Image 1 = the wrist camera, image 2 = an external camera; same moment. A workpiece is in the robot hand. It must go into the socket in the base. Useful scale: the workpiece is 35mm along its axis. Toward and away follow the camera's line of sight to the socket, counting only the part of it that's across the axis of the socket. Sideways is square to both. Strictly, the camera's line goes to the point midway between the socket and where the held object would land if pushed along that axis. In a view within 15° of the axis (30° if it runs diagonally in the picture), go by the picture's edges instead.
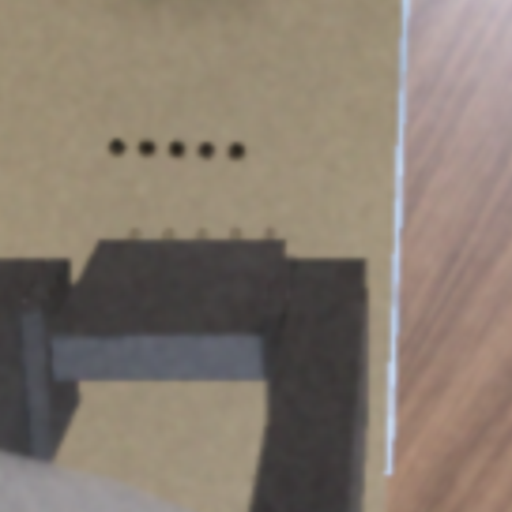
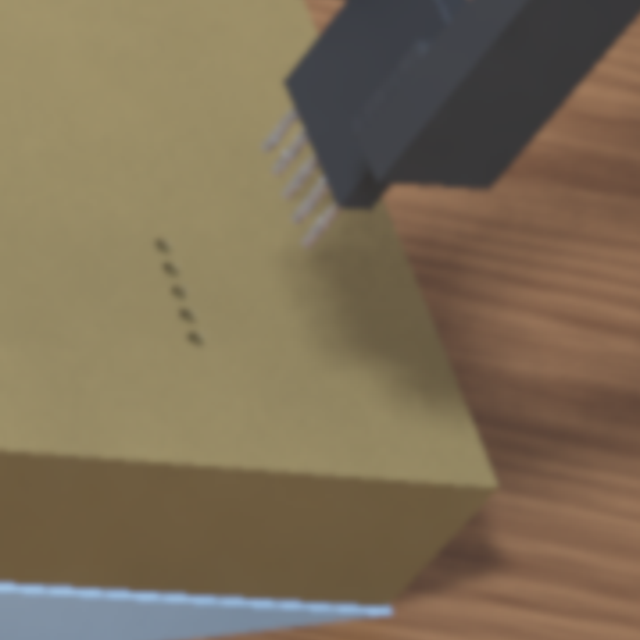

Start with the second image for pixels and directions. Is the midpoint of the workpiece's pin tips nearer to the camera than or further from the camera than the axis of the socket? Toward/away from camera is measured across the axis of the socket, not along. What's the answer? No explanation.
Nearer
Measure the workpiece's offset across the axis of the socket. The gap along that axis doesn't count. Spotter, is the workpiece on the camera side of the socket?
Yes
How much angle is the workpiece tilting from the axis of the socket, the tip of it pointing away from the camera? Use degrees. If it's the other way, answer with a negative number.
0
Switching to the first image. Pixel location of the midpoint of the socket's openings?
(176, 149)
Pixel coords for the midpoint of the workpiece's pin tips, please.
(203, 233)
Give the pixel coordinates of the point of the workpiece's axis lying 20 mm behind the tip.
(179, 298)
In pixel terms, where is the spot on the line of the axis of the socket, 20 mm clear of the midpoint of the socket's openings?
(152, 198)
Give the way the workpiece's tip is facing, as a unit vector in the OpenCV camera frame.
[-0.01, -0.32, 0.95]
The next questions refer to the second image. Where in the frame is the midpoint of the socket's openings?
(180, 291)
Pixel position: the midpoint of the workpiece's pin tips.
(286, 195)
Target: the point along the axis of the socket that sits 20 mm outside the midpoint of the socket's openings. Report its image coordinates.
(264, 185)
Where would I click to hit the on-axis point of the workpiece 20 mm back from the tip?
(378, 81)
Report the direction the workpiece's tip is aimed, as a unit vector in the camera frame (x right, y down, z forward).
[-0.33, 0.59, 0.74]
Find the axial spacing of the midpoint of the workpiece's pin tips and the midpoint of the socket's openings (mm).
25 mm
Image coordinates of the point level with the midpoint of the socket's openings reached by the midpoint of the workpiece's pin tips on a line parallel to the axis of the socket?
(179, 329)
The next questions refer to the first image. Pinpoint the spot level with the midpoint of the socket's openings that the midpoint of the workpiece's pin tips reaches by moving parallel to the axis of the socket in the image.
(226, 168)
